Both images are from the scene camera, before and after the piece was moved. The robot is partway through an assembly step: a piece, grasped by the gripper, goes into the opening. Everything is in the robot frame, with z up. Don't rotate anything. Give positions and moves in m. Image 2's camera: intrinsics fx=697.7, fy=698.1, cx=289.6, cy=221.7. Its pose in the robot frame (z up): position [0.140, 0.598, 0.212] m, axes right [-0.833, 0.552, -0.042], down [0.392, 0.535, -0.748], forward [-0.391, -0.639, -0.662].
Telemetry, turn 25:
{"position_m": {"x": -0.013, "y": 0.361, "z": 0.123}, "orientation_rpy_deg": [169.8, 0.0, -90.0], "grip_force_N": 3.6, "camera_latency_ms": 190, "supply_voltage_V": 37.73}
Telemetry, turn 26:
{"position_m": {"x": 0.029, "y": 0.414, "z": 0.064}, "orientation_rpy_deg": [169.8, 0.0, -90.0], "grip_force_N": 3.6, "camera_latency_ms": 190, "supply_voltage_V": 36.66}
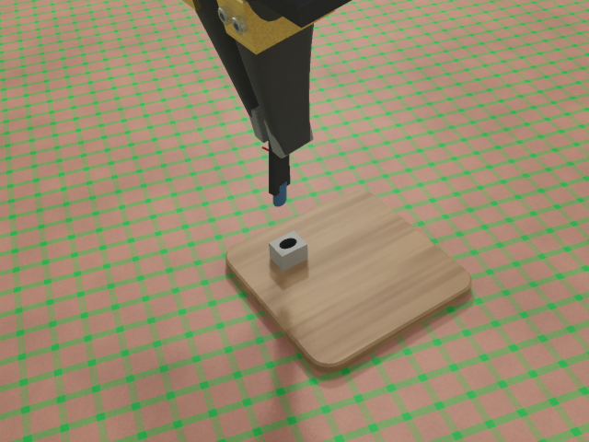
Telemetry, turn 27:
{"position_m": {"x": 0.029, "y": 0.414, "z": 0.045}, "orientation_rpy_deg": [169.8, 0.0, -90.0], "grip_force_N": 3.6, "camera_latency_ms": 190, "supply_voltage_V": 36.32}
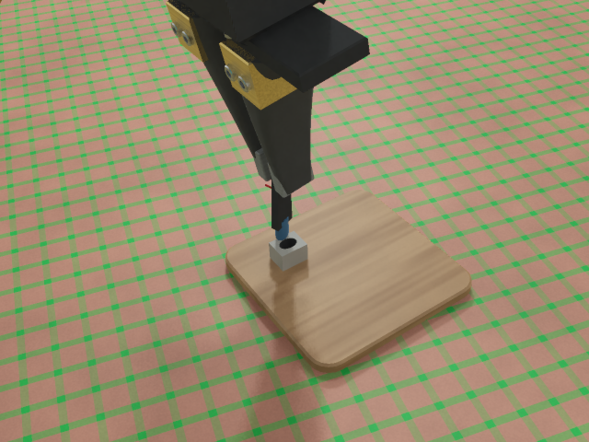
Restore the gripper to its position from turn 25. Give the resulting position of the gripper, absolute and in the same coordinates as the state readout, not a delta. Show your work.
Now at {"x": 0.029, "y": 0.414, "z": 0.045}
Move by {"x": -0.042, "y": -0.053, "z": 0.078}
x: 0.029 - 0.042 = -0.013
y: 0.414 - 0.053 = 0.361
z: 0.045 + 0.078 = 0.123
Answer: {"x": -0.013, "y": 0.361, "z": 0.123}

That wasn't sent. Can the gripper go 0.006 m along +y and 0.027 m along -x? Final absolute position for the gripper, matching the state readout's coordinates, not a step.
{"x": 0.002, "y": 0.420, "z": 0.045}
